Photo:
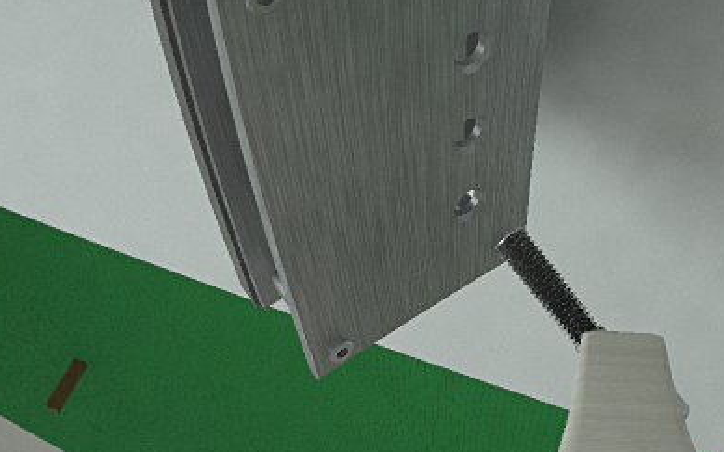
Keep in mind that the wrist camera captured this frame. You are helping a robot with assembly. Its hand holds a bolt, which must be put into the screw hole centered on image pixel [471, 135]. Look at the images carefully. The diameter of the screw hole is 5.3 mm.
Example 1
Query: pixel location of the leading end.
(508, 237)
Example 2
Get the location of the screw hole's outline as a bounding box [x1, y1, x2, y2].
[457, 120, 484, 149]
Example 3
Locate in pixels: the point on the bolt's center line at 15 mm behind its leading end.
(578, 323)
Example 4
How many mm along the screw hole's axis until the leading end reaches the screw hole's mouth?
21 mm
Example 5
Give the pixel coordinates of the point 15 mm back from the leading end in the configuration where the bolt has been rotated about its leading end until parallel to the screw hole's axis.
(584, 307)
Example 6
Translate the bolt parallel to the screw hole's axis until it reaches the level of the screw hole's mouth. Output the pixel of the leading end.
(421, 158)
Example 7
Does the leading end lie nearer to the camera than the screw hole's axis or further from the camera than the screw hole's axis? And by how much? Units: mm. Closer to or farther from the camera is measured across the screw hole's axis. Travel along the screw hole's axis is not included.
nearer, 5 mm
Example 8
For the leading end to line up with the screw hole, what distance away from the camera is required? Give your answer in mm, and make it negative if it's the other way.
+5
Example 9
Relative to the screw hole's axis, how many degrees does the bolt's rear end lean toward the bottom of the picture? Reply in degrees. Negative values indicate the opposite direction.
+9.3
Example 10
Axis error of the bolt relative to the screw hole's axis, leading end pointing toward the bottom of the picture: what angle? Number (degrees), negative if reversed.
-9.3
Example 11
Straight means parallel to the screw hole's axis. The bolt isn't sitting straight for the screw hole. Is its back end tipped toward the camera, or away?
Away
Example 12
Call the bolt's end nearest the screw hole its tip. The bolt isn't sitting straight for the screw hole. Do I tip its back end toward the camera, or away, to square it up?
Toward
